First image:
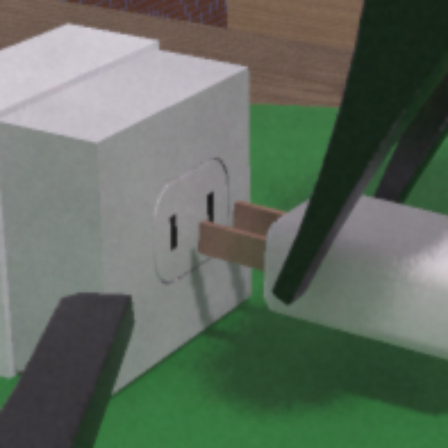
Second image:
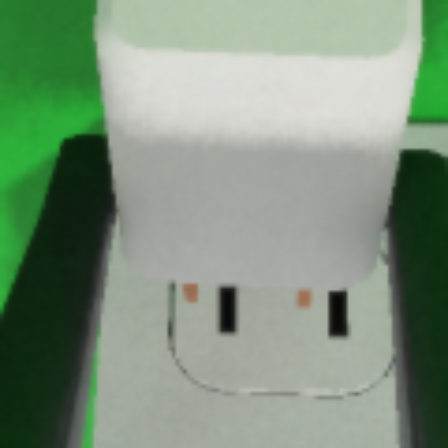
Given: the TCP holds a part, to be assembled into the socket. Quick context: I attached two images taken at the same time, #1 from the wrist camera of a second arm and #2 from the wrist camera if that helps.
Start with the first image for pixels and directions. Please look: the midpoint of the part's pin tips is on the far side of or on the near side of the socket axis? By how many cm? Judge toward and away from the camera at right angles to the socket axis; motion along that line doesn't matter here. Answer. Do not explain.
far side, 0.5 cm
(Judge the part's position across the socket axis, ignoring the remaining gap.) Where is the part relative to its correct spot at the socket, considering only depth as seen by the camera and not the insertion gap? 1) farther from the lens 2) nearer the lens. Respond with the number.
1
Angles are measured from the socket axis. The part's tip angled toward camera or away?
toward
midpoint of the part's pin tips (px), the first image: (217, 226)
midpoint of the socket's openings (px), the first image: (192, 220)
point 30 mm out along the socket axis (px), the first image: (329, 253)
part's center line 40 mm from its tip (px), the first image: (402, 274)
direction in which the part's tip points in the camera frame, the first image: [-0.90, -0.22, 0.37]
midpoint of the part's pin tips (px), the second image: (248, 280)
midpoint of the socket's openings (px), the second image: (282, 307)
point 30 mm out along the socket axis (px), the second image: (298, 191)
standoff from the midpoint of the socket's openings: 0.3 cm
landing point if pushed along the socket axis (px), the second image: (247, 290)
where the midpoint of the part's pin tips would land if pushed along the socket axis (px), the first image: (204, 223)
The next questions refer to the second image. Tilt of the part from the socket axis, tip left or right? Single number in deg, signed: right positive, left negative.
1.0
